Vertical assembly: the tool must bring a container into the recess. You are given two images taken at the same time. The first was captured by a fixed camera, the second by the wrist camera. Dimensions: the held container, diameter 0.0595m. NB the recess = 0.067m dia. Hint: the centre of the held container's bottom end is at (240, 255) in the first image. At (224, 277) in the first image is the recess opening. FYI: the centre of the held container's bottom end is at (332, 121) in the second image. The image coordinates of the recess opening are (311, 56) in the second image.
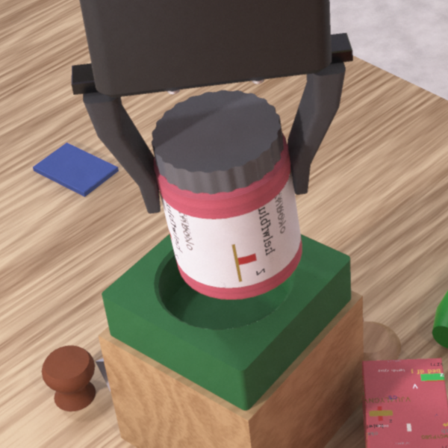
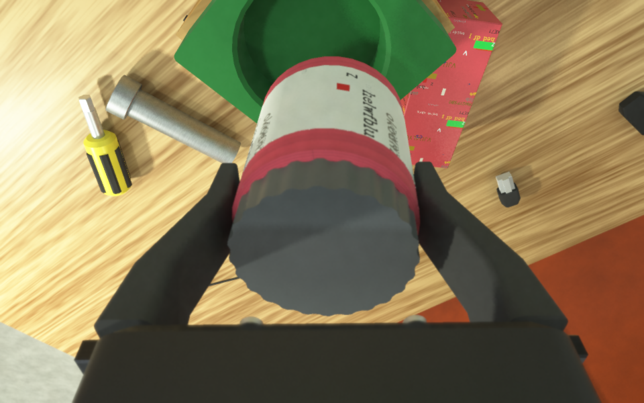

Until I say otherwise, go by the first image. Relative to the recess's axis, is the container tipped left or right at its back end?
left
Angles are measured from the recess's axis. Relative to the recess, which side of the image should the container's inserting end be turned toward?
Left
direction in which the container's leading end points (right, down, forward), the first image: [0.12, 0.76, 0.64]
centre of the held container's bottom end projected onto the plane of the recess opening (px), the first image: (244, 298)
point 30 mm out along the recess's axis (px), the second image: (311, 86)
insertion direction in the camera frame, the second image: [-0.01, -0.64, 0.77]
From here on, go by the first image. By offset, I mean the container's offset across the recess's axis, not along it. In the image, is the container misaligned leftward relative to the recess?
No
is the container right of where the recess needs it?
yes
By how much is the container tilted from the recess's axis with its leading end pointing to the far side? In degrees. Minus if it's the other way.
+1
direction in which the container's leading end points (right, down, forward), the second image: [0.05, -0.66, 0.75]
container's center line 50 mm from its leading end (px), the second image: (327, 199)
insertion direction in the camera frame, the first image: [0.06, 0.78, 0.62]
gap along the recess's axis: 29.0 mm
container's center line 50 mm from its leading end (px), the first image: (225, 177)
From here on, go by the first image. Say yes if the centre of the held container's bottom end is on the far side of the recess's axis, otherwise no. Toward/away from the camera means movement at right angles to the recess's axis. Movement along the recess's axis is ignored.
no
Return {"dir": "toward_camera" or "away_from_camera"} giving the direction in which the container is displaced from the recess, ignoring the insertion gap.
{"dir": "toward_camera"}
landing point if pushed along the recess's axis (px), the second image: (330, 90)
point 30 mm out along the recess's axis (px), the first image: (219, 233)
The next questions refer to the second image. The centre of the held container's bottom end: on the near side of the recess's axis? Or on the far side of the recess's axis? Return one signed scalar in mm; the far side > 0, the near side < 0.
+17.0
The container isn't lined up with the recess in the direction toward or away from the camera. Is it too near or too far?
Too far
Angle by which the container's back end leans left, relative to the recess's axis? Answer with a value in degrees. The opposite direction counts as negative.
+4
